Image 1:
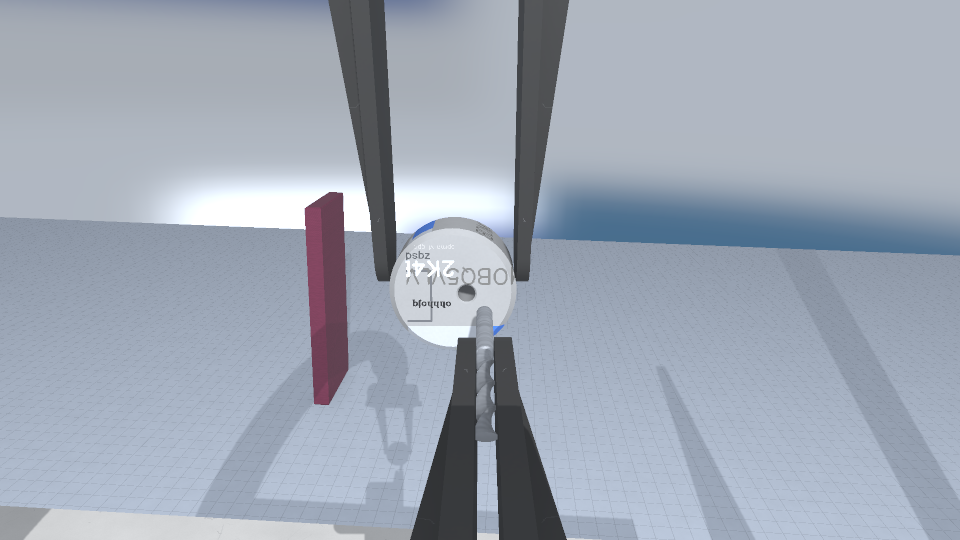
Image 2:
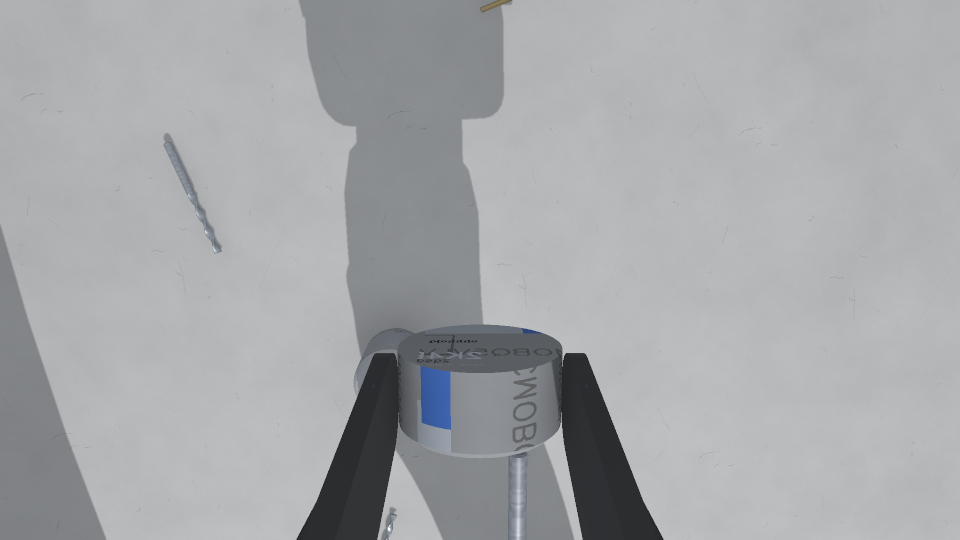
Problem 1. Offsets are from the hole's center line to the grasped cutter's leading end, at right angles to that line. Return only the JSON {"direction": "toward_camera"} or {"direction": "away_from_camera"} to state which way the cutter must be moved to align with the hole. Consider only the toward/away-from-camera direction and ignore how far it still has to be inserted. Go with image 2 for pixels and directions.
{"direction": "toward_camera"}

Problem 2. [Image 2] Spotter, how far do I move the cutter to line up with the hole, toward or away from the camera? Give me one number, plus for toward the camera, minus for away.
+3.2 mm

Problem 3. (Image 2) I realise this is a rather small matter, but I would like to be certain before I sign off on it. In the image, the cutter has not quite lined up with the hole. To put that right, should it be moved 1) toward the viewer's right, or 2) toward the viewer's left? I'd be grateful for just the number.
2

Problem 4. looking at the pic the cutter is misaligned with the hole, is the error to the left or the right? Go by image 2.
to the right
